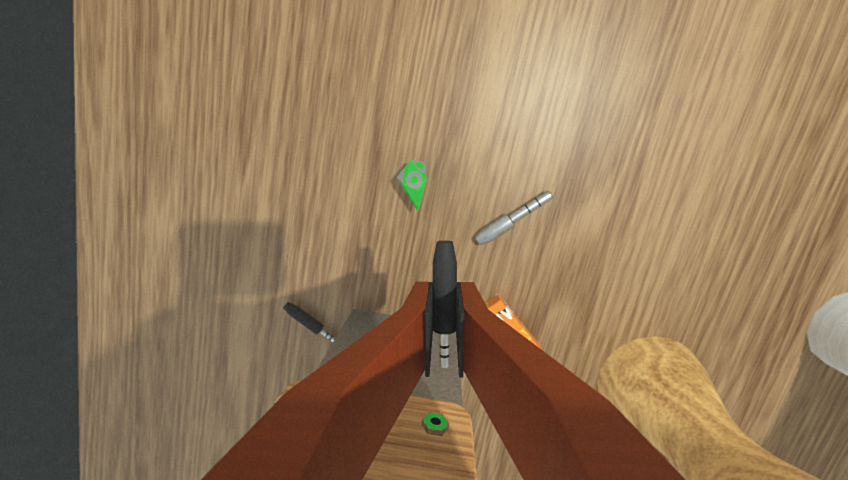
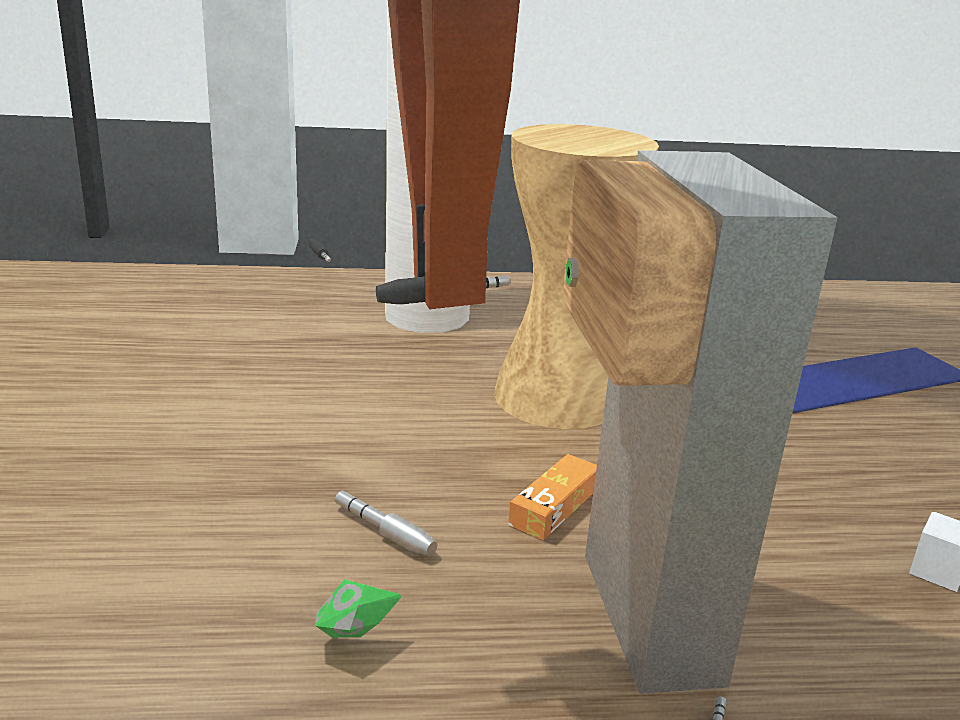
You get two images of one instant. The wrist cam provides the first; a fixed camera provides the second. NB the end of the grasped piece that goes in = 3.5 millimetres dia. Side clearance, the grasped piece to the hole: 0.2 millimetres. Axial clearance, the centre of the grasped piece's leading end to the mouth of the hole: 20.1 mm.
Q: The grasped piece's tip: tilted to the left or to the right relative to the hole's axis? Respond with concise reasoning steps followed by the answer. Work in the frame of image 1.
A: Tip at [444, 366]
30 mm back along its center line: [444, 285]
If it were straight, that would be at [457, 287]
The difference has a component of 13.5 px to the left
At about 2.98 px/mm, that's 13.5 / 2.98 = 4.5 mm
Its back end leans asin(4.5 / 30) = 9° that way, so its tip points to the right
So: right
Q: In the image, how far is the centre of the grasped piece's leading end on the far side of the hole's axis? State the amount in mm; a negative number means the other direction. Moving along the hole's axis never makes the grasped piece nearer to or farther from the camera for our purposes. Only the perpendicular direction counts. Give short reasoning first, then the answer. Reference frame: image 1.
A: Image 1: tip at [444, 366], hole at [435, 421]
Image 2: tip at [509, 280], hole at [568, 272]
Let g be the gap along the axis, d the offset away from image 1's camera, and s the offset to the right in image 1
s ≈ -0.3 mm
In image 1 it looks 17.5 mm out along the axis: 0.78 g + 0.62 d = 17.5
In image 2 it looks 2.8 mm across the axis (down is positive): 0.9 d - 0.43 s = 2.8
Solving: g = 20.1 mm, d = 3.0 mm
So: 3.0
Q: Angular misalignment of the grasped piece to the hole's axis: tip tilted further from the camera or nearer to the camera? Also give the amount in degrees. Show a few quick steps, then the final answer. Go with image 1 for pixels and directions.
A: Tip at [444, 366]
30 mm back along its center line: [444, 285]
If it were straight, that would be at [457, 287]
The difference has a component of 1.0 px further from the camera
At about 1.0 px/mm, that's 1.0 / 1.0 = 1.0 mm
Its back end leans asin(1.0 / 30) = 2° that way, so its tip points nearer to the camera
So: 2° nearer
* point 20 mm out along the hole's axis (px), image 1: [444, 371]
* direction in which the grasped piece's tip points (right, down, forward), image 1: [0.01, 0.98, 0.18]
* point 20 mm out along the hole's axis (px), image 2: [510, 272]
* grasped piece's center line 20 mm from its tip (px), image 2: [451, 286]
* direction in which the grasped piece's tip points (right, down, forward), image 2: [0.96, -0.12, 0.27]
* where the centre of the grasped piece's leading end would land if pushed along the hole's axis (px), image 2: [567, 280]
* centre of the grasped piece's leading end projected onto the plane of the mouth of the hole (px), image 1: [435, 415]
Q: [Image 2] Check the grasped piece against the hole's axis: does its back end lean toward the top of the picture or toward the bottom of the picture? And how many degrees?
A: 5° down
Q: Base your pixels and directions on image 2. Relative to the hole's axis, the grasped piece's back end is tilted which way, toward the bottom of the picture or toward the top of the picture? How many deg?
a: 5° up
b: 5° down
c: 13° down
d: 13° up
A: b
